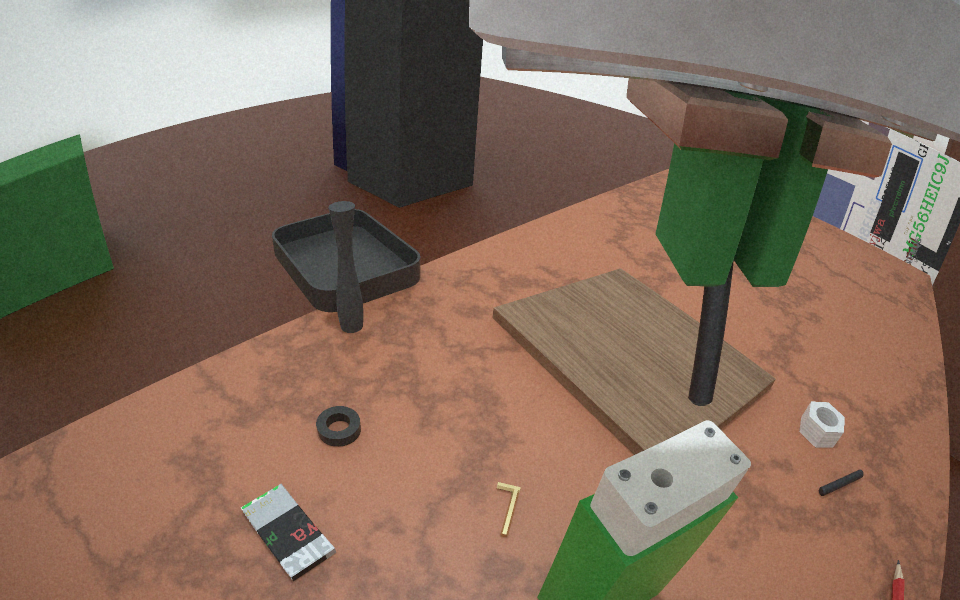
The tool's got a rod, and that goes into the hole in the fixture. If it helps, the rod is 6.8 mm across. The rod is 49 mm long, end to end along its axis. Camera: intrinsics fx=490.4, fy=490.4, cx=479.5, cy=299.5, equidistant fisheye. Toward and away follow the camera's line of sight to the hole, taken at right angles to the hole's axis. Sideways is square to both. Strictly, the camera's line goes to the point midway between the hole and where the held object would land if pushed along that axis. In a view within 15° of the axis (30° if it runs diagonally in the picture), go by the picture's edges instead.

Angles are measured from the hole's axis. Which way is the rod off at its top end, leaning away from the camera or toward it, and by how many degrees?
Away from the camera, 13°
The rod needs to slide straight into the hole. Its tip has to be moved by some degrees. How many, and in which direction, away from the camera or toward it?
13 degrees, away from the camera.
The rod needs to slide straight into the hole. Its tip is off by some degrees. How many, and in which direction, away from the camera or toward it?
13 degrees, toward the camera.
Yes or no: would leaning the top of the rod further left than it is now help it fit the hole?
no
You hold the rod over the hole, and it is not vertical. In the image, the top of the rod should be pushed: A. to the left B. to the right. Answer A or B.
B
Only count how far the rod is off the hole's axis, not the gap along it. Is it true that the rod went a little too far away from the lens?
No
